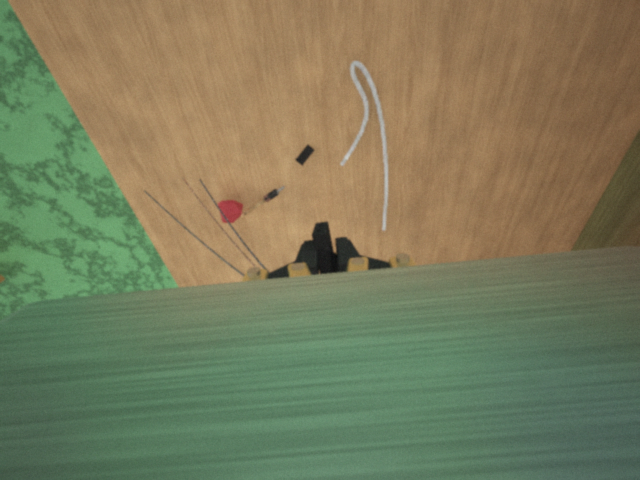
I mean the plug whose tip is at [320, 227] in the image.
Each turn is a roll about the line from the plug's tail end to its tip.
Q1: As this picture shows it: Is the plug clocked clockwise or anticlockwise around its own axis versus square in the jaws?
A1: clockwise

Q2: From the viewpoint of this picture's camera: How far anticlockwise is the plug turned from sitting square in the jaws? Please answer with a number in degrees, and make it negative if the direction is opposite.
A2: -8

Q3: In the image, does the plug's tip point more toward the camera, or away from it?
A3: toward
